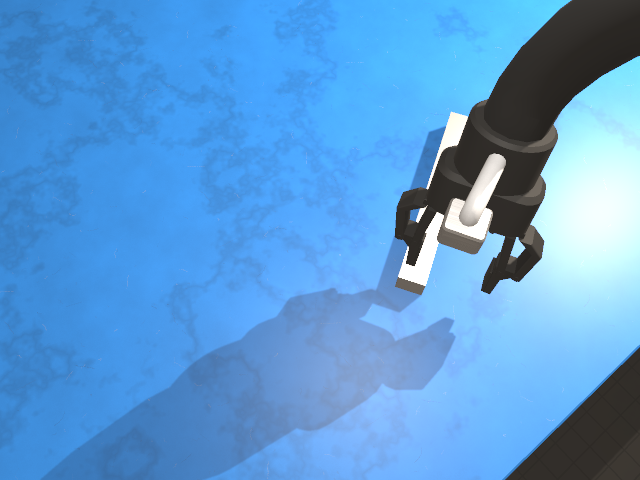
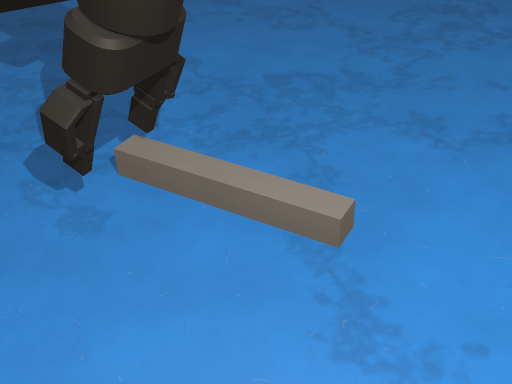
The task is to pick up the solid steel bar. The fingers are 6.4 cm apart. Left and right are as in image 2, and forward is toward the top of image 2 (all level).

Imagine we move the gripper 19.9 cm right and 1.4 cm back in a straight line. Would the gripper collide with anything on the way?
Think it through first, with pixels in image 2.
Path of the gripper's tip: (110, 144) to (361, 147)
Height above the table: 4.4 cm to 4.4 cm
Nothing is in the way.
Answer: No
